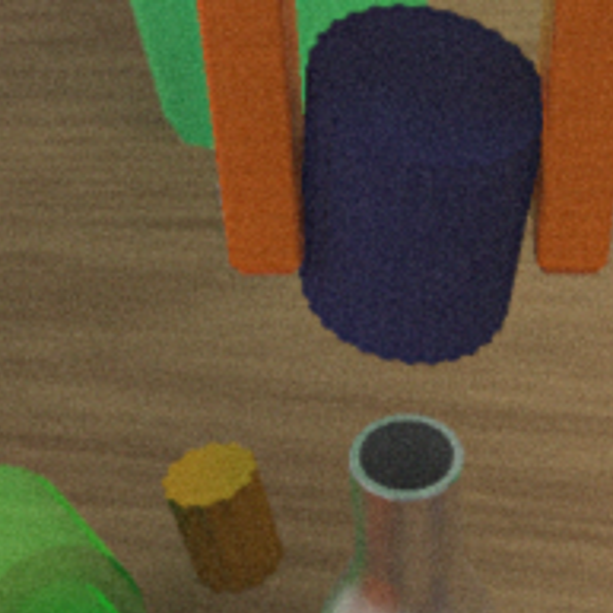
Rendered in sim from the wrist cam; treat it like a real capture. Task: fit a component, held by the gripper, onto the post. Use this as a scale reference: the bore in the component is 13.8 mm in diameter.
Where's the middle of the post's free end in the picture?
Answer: (406,455)

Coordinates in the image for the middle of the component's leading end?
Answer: (405,287)

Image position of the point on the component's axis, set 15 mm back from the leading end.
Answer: (428,92)

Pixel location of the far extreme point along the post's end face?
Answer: (406,412)

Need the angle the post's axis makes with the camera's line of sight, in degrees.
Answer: 49.9 degrees

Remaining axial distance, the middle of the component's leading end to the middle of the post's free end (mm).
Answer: 20 mm

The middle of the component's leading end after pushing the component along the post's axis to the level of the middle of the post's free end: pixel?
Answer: (407,481)

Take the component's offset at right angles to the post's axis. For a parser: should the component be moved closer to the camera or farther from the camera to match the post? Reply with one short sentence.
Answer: It should be moved farther from the camera.

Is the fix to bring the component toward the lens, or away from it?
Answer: Away from the lens, 4 mm.

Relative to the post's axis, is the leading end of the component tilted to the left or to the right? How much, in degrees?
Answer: Left, 7.4 degrees

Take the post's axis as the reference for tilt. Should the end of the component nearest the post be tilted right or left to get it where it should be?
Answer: right
